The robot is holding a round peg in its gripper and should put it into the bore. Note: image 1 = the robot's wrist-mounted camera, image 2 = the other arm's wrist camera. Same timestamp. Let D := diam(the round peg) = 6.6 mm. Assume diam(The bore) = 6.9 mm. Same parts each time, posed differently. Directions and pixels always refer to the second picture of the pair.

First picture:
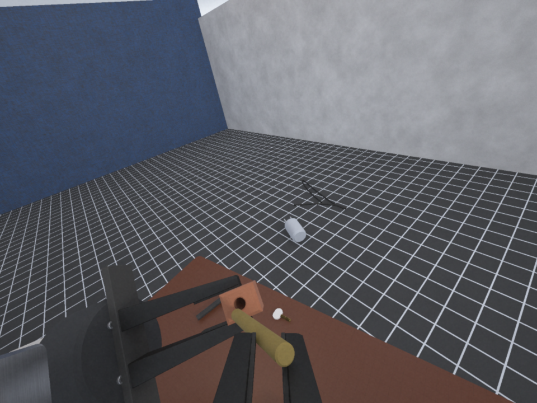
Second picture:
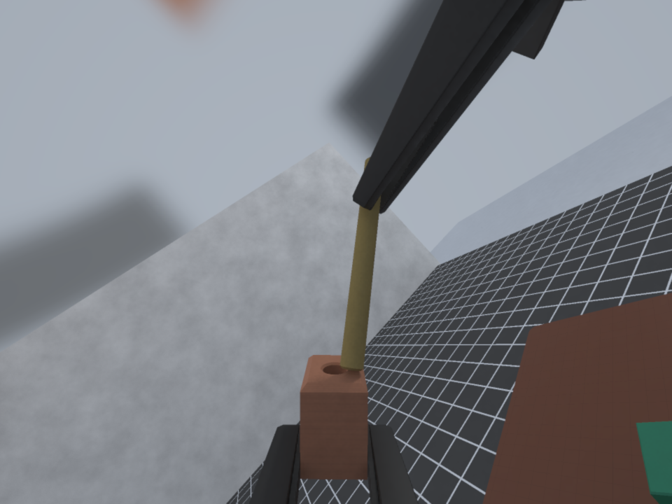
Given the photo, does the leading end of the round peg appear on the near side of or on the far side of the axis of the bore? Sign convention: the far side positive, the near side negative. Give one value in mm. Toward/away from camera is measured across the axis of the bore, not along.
-3.1

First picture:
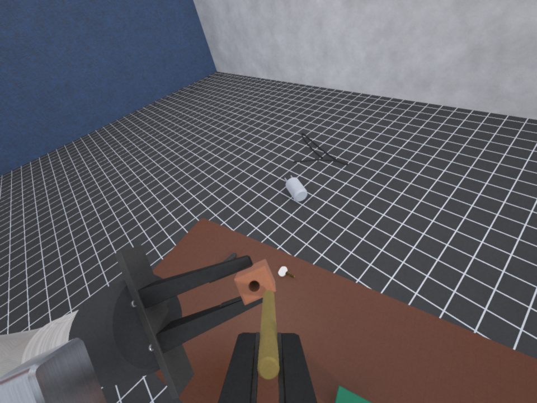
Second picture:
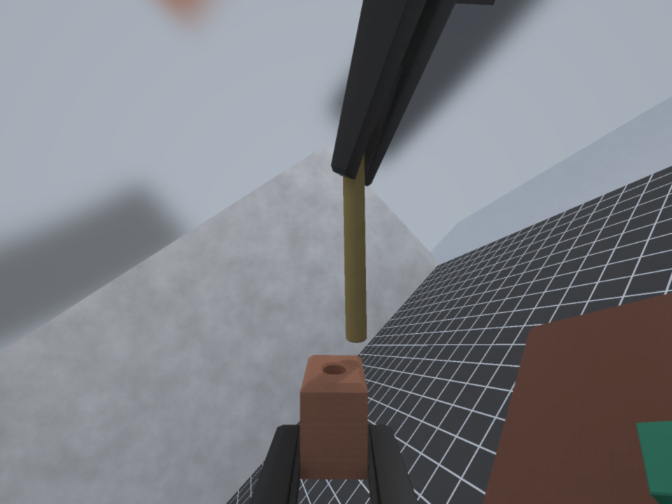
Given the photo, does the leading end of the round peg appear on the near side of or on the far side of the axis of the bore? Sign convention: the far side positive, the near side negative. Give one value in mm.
7.0

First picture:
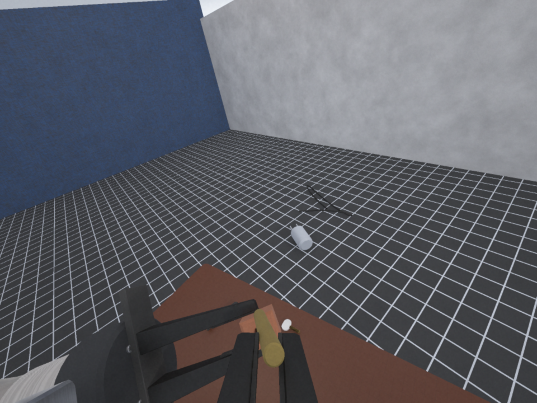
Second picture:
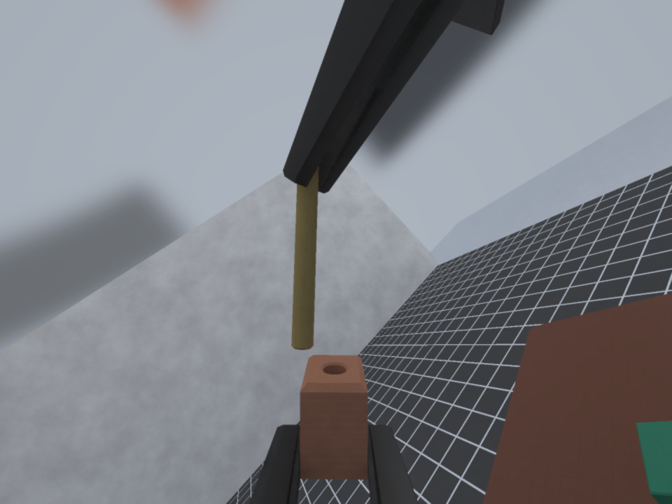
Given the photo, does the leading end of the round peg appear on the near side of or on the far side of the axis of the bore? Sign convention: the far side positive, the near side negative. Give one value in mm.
4.1

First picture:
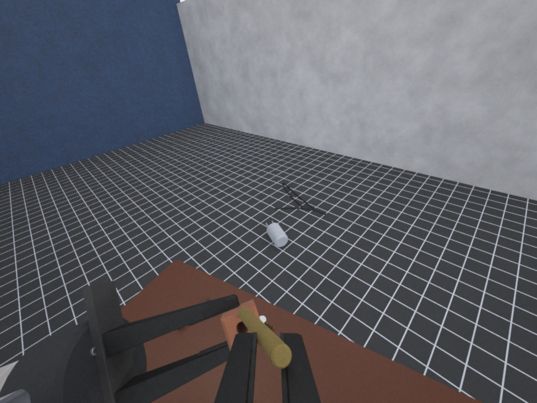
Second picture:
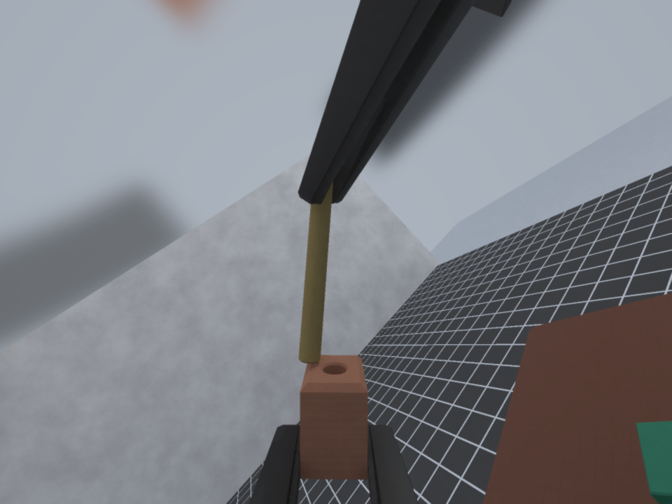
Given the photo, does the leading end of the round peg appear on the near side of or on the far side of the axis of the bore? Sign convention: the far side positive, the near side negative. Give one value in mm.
3.8

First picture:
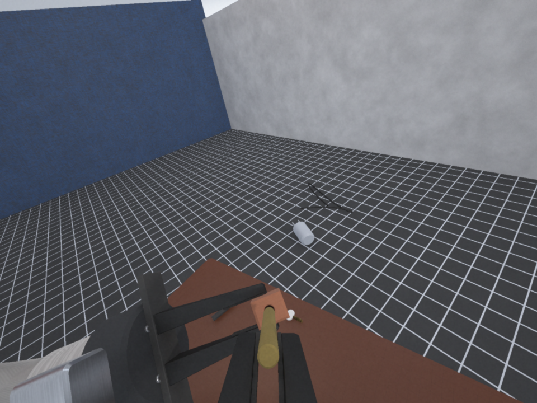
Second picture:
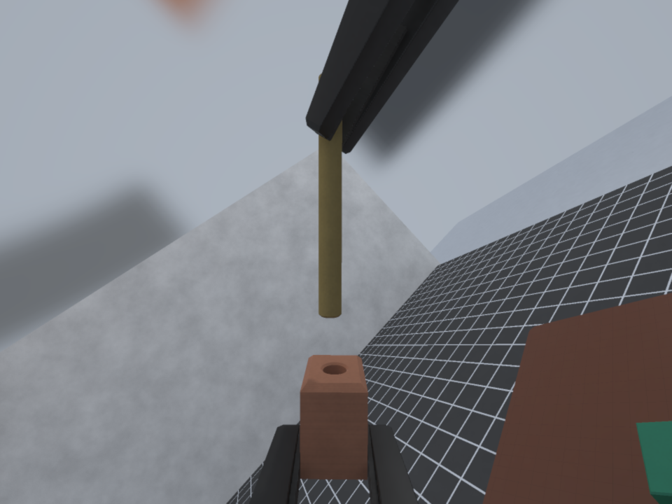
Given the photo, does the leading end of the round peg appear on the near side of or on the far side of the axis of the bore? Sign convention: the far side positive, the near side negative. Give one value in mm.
0.5
